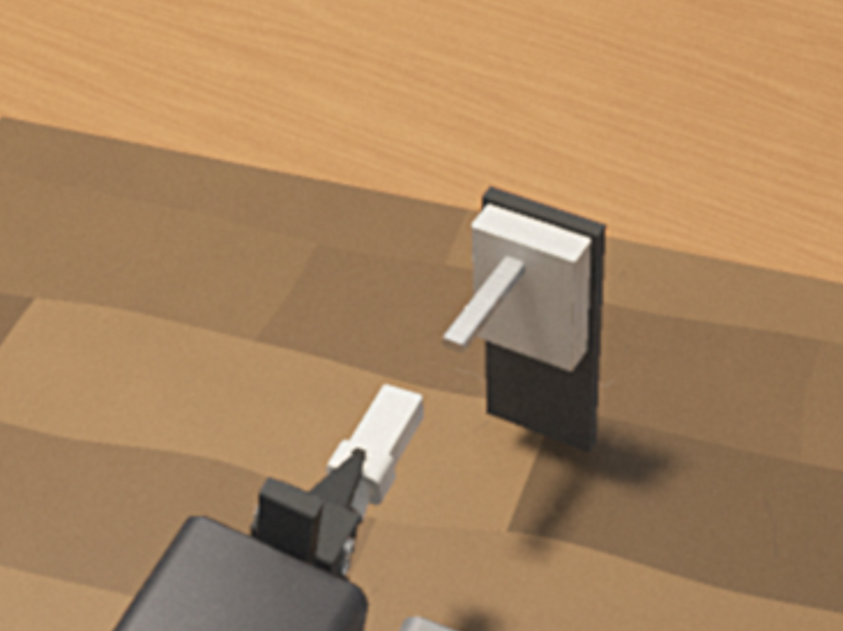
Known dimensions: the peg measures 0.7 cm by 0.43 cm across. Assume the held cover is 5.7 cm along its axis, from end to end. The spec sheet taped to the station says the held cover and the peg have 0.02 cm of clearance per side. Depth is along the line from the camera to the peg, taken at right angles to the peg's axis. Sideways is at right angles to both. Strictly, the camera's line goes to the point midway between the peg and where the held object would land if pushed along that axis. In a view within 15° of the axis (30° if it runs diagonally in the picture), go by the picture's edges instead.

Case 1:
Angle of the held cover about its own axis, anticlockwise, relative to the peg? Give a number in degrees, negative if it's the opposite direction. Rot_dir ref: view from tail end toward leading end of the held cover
0.6
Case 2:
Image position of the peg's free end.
[453, 345]
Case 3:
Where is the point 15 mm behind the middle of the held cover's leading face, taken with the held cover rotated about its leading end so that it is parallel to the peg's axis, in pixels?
[378, 435]
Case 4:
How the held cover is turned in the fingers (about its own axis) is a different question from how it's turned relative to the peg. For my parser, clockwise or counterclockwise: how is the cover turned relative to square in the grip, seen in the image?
counterclockwise
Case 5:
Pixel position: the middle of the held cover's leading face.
[404, 400]
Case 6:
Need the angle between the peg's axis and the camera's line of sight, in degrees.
52.2
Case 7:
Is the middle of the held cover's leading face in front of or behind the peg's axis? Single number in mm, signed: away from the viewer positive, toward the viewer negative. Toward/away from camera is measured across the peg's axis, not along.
0.9
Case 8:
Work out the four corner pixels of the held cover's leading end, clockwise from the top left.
[384, 384], [422, 395], [424, 417], [386, 405]
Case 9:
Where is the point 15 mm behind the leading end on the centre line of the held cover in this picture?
[382, 437]
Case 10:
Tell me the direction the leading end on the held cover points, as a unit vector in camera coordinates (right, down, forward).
[0.39, -0.72, 0.58]
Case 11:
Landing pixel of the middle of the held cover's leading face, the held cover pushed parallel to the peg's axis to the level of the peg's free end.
[448, 344]
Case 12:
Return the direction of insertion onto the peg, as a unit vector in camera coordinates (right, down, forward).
[0.47, -0.67, 0.58]
